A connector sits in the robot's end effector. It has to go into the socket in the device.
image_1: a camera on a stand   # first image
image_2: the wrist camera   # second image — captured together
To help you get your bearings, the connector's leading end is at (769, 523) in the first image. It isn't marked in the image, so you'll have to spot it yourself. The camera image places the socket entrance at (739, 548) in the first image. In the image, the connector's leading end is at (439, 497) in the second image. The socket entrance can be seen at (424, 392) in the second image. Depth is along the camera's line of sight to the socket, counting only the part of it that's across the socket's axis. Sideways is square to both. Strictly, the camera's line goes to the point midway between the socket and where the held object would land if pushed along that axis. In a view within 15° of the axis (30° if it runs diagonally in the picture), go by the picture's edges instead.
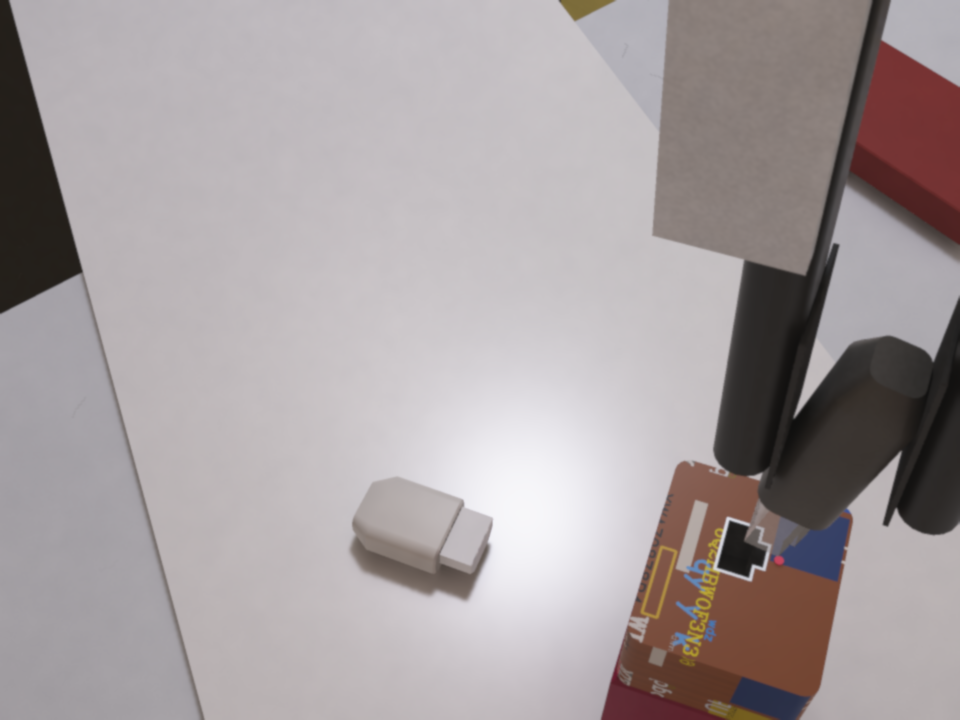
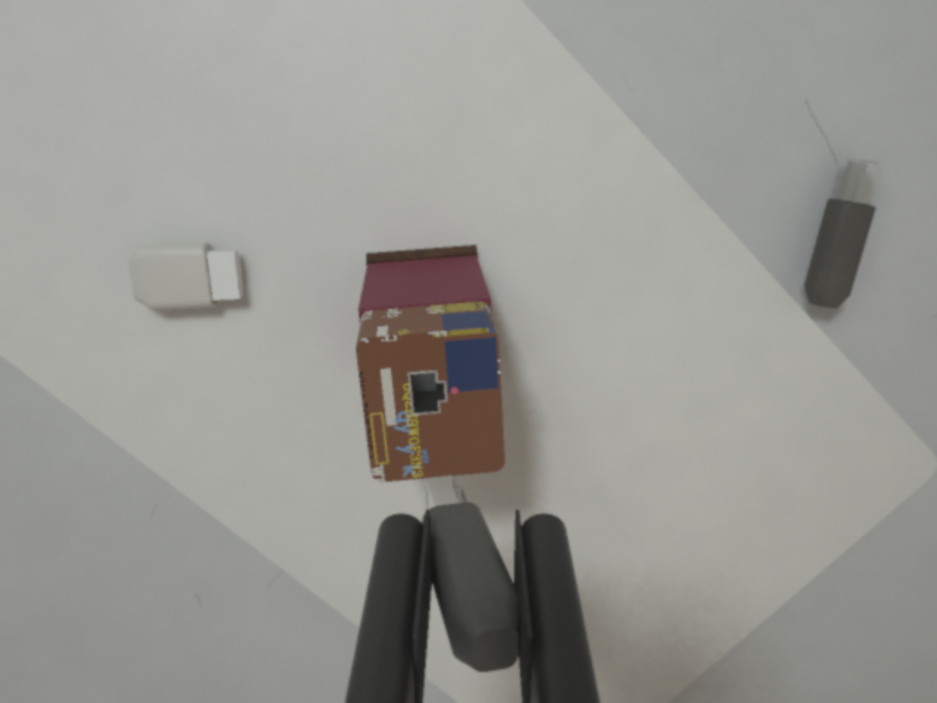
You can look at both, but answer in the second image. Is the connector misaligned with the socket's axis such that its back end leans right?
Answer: yes
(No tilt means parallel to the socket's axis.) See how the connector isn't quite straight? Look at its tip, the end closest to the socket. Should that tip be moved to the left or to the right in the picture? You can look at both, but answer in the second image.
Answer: Right
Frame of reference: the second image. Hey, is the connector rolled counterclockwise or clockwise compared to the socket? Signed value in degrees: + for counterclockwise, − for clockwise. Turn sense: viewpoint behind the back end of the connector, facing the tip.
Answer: -3.5
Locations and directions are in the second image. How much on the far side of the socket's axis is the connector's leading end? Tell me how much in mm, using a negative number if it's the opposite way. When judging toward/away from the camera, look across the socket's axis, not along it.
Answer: 12.4
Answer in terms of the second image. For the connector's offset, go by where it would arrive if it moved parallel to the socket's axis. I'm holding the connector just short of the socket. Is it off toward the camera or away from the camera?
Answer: It's off away from the camera.
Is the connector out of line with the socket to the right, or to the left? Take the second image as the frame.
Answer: right
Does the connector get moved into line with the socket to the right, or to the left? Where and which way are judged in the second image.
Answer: left
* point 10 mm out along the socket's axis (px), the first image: (747, 526)
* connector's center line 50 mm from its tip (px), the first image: (888, 381)
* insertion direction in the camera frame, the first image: [0.00, 0.58, 0.81]
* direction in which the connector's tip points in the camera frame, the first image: [-0.15, 0.53, 0.84]
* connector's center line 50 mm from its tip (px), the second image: (489, 634)
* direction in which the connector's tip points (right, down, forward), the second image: [-0.23, -0.35, 0.91]
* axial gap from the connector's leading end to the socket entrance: 35.3 mm
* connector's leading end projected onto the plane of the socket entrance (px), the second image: (434, 432)
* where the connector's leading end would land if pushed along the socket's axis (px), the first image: (735, 603)
